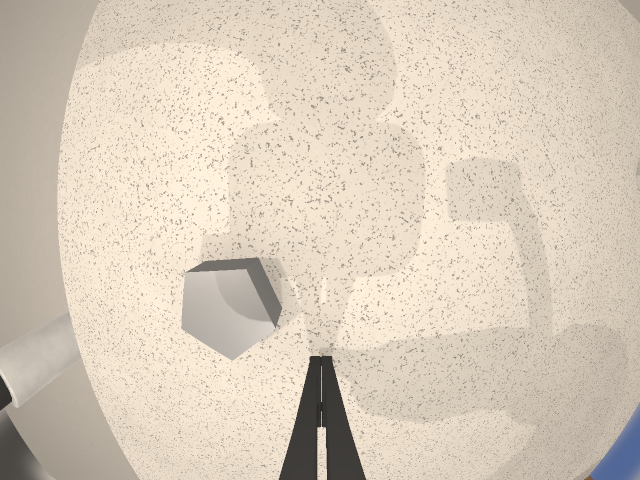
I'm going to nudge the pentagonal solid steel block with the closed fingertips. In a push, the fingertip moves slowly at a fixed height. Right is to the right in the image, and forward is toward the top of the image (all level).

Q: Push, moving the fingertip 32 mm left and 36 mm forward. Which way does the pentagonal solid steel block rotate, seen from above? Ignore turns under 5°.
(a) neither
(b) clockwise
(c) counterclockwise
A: c

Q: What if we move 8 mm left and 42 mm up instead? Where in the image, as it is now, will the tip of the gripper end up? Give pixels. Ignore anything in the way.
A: (302, 418)

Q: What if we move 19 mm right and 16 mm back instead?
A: (353, 388)

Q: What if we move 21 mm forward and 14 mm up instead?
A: (321, 348)

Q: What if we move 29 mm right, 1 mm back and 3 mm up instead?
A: (372, 370)
